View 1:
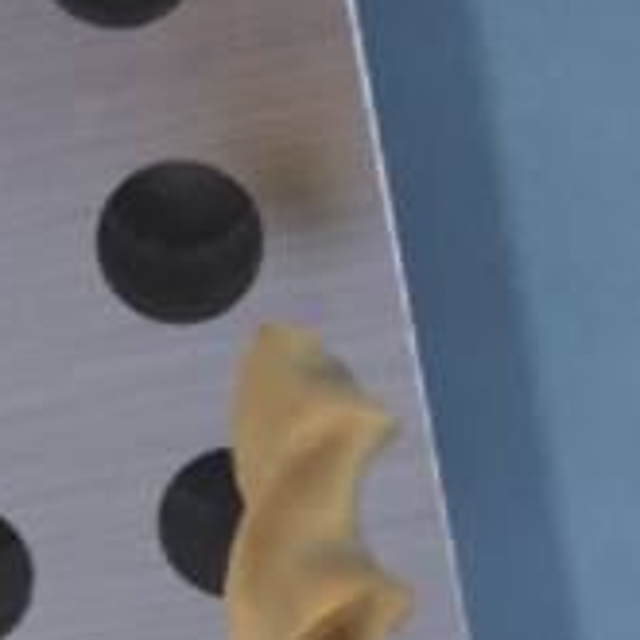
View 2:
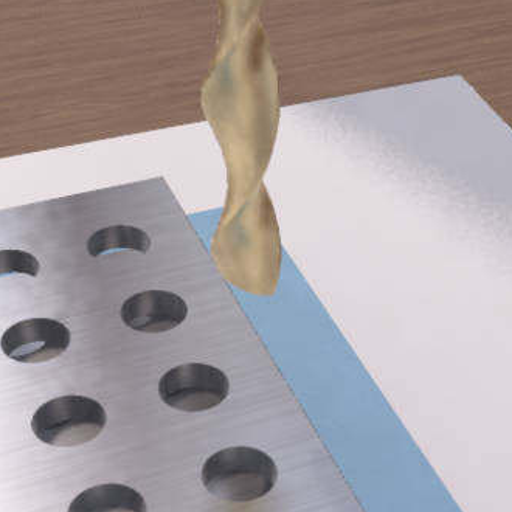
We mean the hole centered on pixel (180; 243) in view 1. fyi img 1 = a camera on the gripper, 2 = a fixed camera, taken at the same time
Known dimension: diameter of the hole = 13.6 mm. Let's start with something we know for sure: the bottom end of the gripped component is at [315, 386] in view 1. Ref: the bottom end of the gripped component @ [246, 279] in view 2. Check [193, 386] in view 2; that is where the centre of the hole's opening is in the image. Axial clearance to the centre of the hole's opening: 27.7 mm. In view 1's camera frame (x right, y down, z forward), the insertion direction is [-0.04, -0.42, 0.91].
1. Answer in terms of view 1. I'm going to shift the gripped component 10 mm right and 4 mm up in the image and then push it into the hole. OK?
No. That move goes the wrong way. Tilt the gripped component's back end 4° up in the image, pivoting on its leading end. Move the gripped component 10 mm left and 4 mm up in the image. Then slide it straight in.
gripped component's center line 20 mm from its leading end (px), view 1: [318, 489]
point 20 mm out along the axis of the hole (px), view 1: [181, 310]
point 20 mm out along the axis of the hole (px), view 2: [190, 306]
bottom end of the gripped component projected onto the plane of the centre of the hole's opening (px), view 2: [248, 393]
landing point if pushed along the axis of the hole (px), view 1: [301, 287]

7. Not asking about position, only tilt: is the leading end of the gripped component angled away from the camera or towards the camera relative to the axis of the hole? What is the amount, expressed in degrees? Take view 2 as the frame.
4° away

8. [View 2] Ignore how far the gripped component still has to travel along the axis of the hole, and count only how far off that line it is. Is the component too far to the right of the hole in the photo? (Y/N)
Y

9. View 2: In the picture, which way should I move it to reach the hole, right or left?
left
